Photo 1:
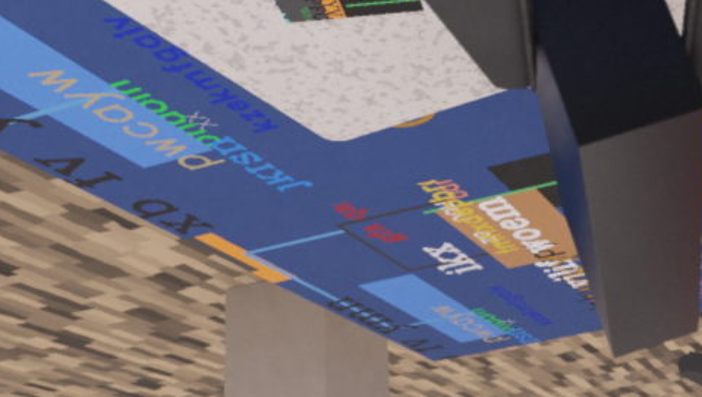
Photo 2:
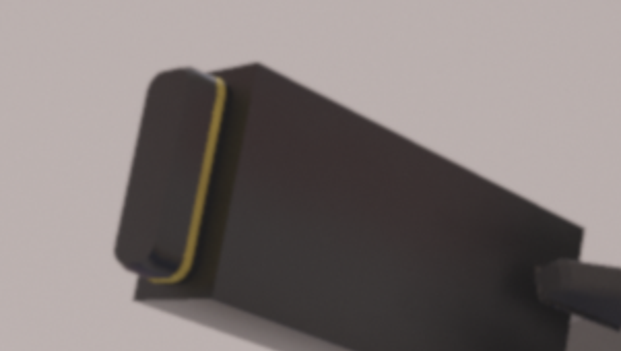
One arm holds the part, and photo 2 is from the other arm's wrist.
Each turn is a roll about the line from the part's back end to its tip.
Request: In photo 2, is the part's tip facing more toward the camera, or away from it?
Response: Toward

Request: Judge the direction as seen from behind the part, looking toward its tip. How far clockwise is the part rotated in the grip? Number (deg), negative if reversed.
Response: -17.8
